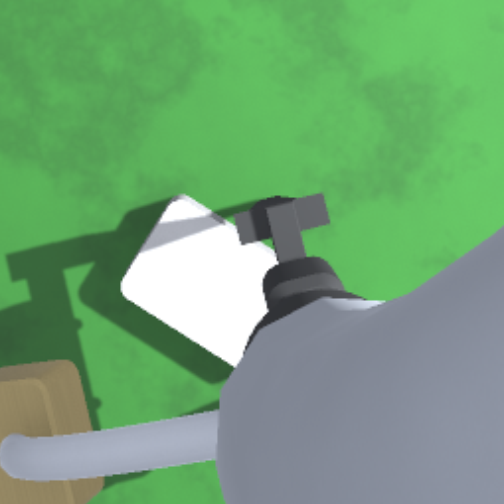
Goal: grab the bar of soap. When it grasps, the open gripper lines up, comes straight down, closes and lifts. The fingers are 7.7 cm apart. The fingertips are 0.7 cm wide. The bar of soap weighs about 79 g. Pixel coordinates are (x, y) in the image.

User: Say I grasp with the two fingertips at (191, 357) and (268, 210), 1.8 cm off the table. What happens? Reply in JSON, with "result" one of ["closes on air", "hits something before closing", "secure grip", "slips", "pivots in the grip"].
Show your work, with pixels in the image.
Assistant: Way in: clear.
The fingers overlap it by 0.6 cm from their tips.
Width at the pads: 5.2 cm
Once gripped, the pads press on it head-on.
Weight: about 79 g
Center of mass: (219, 284), 0.4 cm horizontally from the middle of where it's gripped
The pads can hold that.
Answer: {"result": "secure grip"}
